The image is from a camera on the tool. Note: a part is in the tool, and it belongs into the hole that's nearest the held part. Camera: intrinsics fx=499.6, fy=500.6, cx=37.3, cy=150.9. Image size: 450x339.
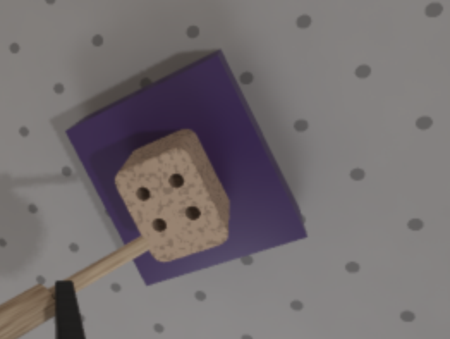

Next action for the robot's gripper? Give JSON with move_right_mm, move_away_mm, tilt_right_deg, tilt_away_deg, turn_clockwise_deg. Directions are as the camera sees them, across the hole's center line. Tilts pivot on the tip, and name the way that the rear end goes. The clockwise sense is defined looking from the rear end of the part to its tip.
{"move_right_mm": 2.9, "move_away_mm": 0.3, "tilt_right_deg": 28, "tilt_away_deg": -17, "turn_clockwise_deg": 0}
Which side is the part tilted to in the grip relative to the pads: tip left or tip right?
Right
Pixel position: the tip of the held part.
(143,243)
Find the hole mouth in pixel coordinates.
(159,225)
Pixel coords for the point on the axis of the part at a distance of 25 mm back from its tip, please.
(93,272)
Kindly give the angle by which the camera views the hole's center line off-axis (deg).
25
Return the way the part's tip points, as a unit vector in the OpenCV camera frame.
[0.79, -0.30, 0.53]
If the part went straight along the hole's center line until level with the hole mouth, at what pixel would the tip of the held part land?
(152,221)
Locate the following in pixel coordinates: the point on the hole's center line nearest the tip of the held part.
(151,247)
